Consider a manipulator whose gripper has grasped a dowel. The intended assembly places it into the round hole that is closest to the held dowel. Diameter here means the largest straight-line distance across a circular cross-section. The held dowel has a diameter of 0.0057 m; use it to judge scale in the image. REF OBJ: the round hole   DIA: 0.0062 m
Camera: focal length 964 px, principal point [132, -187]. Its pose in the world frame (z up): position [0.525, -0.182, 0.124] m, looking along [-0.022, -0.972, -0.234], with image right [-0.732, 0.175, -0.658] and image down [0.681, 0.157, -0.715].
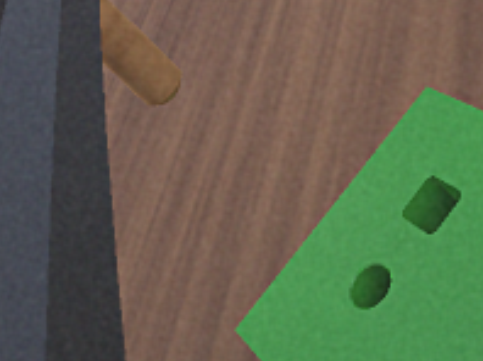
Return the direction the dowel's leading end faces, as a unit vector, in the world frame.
[-0.02, 0.01, -1.00]

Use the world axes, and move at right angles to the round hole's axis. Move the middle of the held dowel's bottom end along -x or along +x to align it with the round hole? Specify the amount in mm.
-x, 0.4 mm

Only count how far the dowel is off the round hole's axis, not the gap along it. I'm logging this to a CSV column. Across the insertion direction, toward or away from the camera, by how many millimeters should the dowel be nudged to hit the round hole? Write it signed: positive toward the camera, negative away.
-1.2

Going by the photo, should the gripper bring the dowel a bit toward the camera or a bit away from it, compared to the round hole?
A bit away from the camera, 1.2 mm.

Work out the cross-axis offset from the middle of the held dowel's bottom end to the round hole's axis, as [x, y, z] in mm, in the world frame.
[-0.4, -1.3, 0.0]

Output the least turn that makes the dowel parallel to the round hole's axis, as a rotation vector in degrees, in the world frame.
[-1, -1, 0]

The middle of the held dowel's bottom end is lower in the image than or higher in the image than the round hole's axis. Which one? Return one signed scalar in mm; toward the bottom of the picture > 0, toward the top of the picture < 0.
0.6

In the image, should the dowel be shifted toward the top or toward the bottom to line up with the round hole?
Toward the top

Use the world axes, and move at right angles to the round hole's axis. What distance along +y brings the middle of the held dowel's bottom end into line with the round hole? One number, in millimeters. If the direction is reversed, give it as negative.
-1.3

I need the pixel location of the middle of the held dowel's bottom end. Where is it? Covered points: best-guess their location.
[168, 92]

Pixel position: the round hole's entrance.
[369, 285]

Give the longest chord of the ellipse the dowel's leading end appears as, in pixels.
32 px

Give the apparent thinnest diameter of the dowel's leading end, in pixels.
14 px

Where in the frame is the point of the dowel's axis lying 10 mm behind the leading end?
[111, 36]

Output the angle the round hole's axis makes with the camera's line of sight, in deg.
49.1°

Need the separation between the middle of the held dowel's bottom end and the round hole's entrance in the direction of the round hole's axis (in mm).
40.0 mm

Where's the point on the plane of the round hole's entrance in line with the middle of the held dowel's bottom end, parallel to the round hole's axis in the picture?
[371, 294]
